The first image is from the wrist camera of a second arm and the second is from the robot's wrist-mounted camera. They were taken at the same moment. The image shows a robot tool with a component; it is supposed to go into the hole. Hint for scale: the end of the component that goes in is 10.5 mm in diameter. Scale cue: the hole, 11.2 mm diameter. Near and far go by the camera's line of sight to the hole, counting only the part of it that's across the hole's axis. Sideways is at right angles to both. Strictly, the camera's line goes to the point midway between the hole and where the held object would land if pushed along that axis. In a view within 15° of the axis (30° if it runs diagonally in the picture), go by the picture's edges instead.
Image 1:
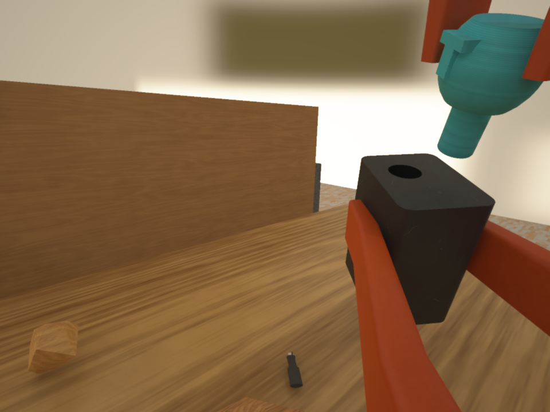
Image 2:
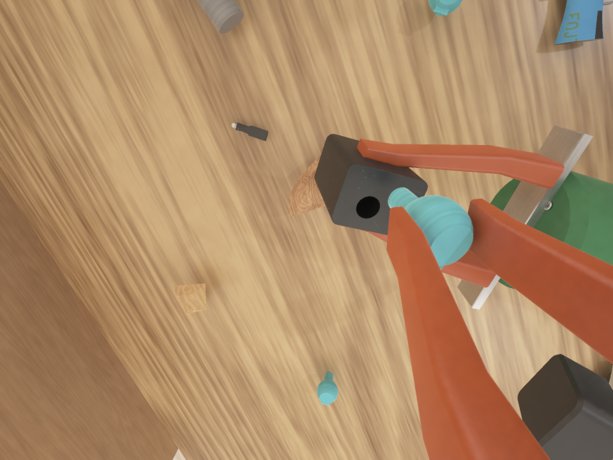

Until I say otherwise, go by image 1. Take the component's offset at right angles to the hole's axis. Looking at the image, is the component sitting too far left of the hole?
No
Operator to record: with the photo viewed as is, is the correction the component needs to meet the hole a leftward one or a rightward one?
Leftward
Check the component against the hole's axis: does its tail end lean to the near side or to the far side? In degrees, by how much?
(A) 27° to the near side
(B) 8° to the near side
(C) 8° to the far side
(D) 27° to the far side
B
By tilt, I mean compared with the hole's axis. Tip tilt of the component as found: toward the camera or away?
As found, the tip is tilted 8° away from the camera.
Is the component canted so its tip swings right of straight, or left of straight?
Left
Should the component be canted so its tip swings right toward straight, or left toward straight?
Right
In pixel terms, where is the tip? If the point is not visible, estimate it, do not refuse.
(454, 149)
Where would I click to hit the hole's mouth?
(404, 171)
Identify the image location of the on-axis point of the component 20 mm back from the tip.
(482, 86)
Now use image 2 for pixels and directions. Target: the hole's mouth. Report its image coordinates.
(368, 207)
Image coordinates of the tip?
(398, 198)
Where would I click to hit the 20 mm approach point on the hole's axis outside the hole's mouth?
(382, 228)
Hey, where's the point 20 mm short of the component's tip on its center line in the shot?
(425, 222)
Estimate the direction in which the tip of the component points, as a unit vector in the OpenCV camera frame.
[-0.28, -0.52, 0.81]
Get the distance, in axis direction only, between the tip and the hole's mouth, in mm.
10.1 mm
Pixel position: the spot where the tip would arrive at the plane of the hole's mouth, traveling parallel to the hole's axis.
(390, 189)
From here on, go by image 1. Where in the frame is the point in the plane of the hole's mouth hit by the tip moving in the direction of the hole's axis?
(445, 178)
